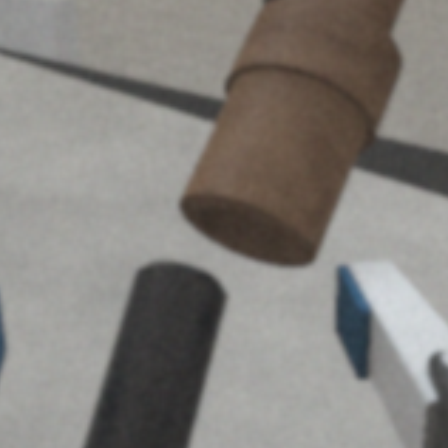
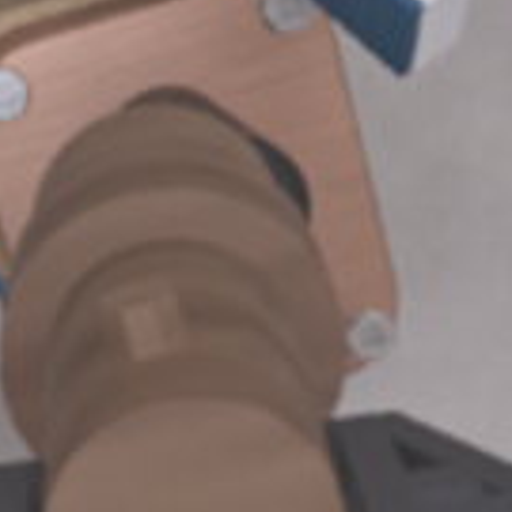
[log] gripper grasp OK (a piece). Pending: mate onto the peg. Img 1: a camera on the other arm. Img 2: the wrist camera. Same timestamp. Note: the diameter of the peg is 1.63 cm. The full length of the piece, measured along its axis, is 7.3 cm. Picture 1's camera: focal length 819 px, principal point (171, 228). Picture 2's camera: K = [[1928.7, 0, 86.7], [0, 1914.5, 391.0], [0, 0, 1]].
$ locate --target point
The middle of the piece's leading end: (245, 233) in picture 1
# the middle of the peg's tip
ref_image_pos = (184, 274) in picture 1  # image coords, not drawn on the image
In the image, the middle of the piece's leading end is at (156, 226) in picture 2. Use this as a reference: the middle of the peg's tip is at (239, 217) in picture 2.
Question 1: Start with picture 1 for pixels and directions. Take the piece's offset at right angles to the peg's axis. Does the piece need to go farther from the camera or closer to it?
Farther from the camera, by 5.9 mm.

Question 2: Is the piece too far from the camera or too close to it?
Too close to the camera, by 5.9 mm.

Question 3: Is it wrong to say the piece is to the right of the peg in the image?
No
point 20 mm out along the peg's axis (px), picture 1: (213, 170)
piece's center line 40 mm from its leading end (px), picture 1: (328, 43)
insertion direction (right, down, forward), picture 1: [-0.26, 0.91, -0.33]
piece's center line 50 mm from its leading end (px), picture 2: (178, 407)
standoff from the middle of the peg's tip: 7.8 mm
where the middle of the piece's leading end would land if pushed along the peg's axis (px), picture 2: (143, 211)
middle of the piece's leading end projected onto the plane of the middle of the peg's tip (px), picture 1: (234, 277)
